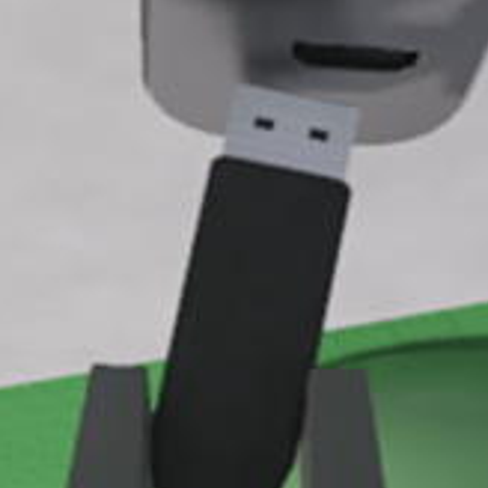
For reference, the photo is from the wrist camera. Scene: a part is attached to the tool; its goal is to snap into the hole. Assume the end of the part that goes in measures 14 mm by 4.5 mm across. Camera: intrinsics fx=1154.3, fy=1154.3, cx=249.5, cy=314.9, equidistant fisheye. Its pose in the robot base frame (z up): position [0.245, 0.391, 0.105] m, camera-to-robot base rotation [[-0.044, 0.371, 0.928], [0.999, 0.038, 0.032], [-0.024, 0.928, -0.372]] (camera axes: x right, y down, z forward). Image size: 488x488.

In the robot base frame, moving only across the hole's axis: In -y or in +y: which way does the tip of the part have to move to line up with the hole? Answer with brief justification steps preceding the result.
Move right ≈ 6.3 mm, along [-0.11, 0.99, 0.00]
Move away from the camera ≈ -4.6 mm, along [0.99, 0.11, 0.00]
y: 6.3 × 0.99 + -4.6 × 0.11 = 5.7 mm
Final answer: +y
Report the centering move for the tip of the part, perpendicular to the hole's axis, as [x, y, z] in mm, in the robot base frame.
[-5.2, 5.8, 0.0]
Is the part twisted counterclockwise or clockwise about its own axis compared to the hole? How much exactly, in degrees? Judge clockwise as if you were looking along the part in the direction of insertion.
3 deg counterclockwise
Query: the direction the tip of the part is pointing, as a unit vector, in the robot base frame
[-0.28, 0.18, -0.94]
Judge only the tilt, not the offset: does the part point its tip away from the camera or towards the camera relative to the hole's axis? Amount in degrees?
15 deg towards
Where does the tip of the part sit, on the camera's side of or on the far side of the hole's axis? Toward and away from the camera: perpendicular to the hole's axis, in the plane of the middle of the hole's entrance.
far side
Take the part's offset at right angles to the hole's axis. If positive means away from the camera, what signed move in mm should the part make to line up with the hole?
-4.6 mm
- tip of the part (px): (298, 99)
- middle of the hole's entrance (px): (354, 58)
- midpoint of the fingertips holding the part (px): (228, 407)
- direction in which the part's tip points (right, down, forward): [0.21, -0.97, 0.10]
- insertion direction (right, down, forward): [0.02, -0.93, 0.37]
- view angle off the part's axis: 73 deg
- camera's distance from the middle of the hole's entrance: 13.0 cm
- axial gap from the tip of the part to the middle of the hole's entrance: 2.5 mm
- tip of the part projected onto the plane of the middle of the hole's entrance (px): (298, 81)
